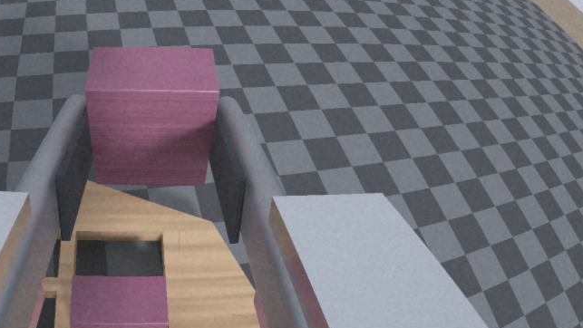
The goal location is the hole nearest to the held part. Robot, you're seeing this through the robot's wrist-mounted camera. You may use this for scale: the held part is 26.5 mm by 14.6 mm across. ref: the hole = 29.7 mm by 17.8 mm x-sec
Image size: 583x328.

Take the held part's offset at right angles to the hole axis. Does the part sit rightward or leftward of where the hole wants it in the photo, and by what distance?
Rightward, 8.0 mm
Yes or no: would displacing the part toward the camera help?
Yes
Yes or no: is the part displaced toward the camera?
No
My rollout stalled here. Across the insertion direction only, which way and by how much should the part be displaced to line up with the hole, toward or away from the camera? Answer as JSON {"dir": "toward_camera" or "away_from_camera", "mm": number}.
{"dir": "toward_camera", "mm": 3.8}
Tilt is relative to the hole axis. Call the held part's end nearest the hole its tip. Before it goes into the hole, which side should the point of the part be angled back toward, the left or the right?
It should be angled back toward the left.
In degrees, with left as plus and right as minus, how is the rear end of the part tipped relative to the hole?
+2.6°
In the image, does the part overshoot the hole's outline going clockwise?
Yes.
